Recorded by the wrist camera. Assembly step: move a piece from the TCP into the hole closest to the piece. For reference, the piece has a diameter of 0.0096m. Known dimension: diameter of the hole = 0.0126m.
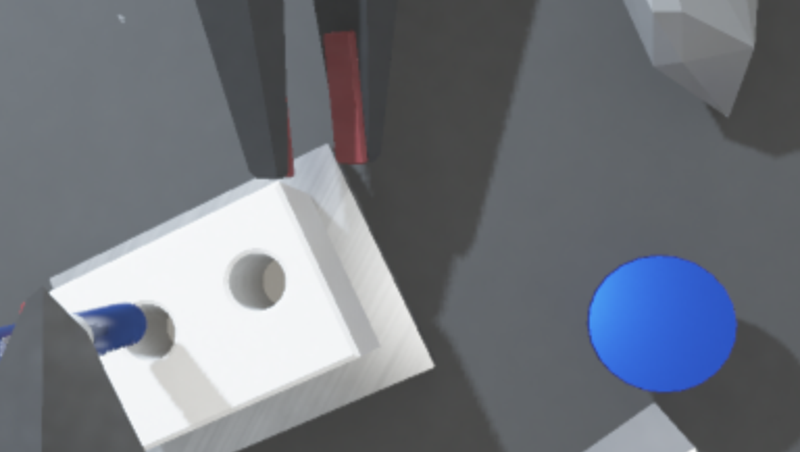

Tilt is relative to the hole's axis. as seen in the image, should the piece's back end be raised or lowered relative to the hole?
it should be raised.
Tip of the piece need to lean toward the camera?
Yes
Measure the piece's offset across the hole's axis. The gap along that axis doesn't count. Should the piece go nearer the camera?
Yes
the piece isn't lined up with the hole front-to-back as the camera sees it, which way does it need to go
forward, toward the camera
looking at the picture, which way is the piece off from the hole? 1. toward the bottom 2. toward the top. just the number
2
